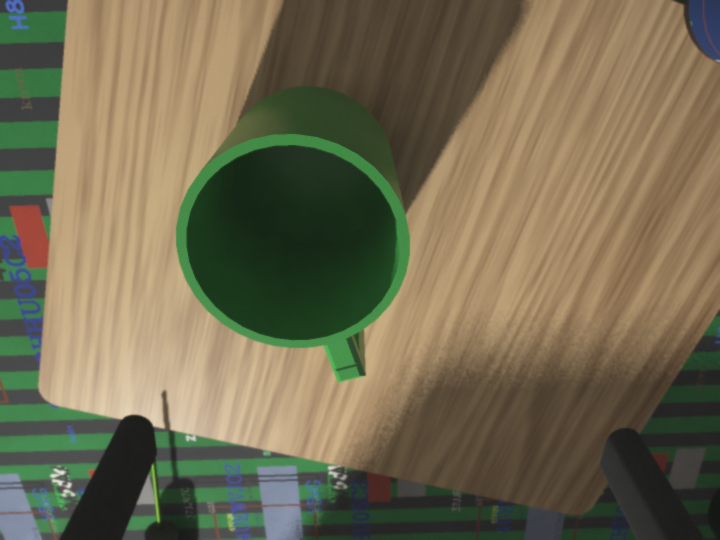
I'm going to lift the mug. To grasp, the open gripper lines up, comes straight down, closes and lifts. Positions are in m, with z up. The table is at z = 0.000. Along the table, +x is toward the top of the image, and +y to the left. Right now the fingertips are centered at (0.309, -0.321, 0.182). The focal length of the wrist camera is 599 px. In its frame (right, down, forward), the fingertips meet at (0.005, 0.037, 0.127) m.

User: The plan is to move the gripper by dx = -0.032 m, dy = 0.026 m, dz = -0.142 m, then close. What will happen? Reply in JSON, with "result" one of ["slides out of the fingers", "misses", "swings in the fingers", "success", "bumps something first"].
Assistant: {"result": "success"}

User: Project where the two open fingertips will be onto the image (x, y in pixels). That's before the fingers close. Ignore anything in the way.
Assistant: (201, 274) and (413, 282)
